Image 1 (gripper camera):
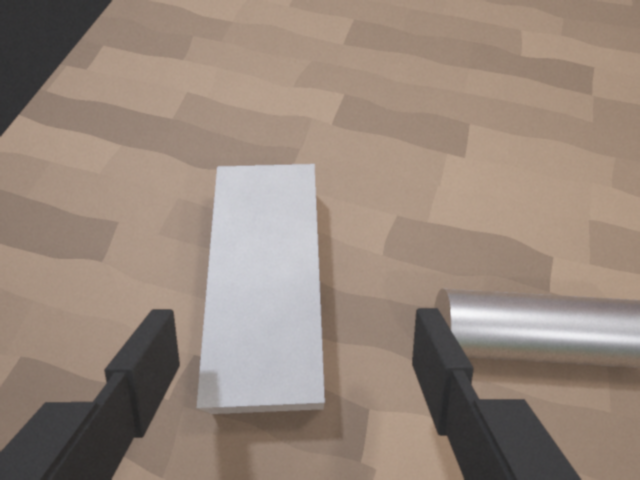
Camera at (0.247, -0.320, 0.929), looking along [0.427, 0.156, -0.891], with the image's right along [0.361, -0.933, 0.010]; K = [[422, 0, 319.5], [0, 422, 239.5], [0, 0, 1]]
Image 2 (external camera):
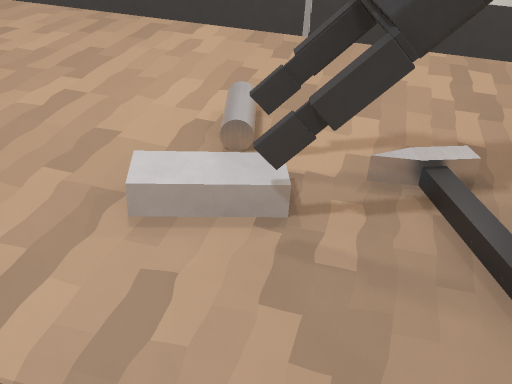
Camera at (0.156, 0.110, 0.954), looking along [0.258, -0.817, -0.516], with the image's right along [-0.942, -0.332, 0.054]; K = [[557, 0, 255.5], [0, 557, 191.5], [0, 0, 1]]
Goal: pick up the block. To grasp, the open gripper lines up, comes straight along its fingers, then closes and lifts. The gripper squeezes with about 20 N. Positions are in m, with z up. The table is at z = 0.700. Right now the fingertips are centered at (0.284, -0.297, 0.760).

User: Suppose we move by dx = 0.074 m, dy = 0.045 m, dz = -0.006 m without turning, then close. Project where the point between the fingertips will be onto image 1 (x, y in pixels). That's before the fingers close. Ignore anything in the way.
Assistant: (269, 173)

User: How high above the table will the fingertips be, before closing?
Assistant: 0.054 m

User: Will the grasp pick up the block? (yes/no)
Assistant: no
